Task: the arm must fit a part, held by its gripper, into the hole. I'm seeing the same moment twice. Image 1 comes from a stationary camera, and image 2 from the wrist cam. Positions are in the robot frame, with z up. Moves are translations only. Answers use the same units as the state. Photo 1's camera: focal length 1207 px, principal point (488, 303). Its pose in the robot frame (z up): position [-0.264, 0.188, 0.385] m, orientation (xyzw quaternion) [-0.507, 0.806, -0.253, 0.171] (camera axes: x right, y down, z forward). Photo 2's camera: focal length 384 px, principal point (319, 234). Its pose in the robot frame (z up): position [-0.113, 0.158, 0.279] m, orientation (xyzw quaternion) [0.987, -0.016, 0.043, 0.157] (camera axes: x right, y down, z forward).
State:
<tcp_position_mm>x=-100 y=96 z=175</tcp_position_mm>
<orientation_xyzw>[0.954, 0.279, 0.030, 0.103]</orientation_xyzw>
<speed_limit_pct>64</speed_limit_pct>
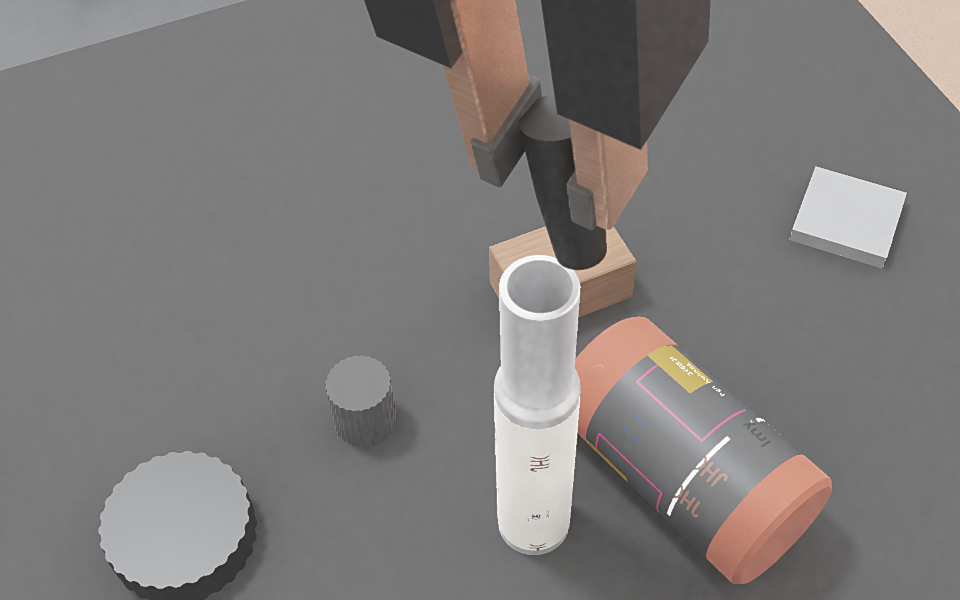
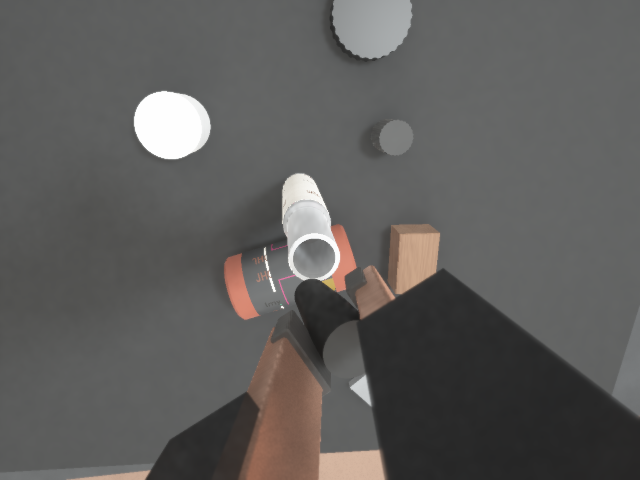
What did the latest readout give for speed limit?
64%
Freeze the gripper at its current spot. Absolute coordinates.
x=-100 y=96 z=175
